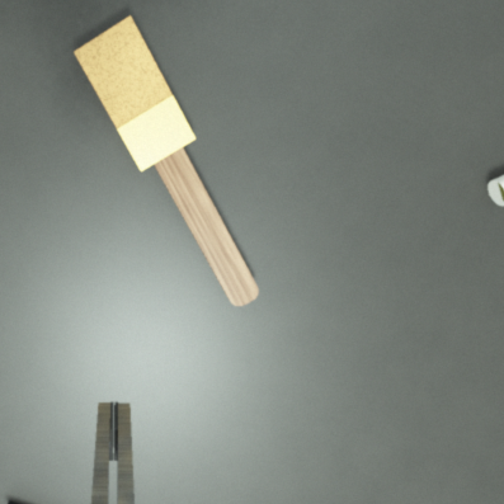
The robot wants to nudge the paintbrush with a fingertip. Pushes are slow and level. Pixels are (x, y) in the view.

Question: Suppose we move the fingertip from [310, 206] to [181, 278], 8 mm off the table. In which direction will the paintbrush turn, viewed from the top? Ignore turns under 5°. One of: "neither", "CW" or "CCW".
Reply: CW
